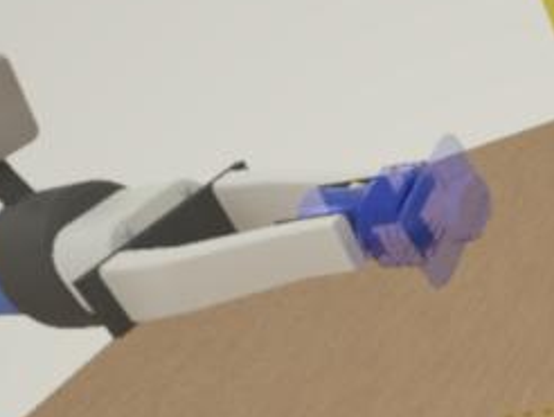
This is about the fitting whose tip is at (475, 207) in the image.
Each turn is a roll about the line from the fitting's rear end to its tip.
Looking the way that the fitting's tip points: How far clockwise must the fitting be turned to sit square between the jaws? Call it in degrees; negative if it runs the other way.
-15
